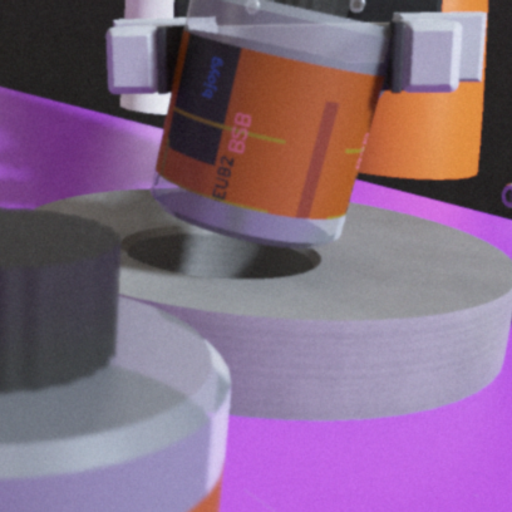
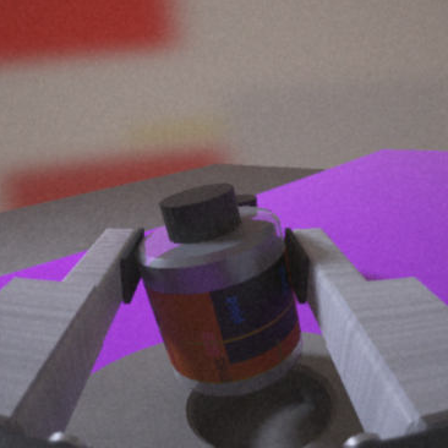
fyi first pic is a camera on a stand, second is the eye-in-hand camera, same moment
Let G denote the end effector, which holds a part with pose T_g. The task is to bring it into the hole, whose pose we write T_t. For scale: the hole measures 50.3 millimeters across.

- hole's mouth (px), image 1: [220, 249]
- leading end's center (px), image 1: [243, 218]
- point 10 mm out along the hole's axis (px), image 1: [223, 213]
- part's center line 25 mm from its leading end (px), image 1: [267, 119]
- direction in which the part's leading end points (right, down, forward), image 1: [-0.21, 0.92, 0.32]
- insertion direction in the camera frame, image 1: [-0.06, 0.95, 0.31]
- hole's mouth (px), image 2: [261, 402]
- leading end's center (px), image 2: [238, 355]
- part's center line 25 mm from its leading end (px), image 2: [223, 300]
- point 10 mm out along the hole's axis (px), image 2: [261, 382]
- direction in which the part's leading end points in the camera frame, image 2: [0.23, 0.96, 0.14]
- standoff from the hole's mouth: 12 mm
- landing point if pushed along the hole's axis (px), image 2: [240, 380]
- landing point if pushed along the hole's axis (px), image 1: [239, 265]
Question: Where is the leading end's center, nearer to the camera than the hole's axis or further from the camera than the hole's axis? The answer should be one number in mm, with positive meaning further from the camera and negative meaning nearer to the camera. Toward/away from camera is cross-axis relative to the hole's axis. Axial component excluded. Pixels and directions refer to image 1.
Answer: -15
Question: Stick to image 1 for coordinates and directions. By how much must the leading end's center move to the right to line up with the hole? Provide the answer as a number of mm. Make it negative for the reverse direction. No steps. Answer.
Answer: -5
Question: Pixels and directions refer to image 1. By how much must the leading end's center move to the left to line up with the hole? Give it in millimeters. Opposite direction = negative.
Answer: 5
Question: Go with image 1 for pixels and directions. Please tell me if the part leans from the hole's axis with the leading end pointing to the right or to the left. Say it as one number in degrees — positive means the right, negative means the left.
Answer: -9
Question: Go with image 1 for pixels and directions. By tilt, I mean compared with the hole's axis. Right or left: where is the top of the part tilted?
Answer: right
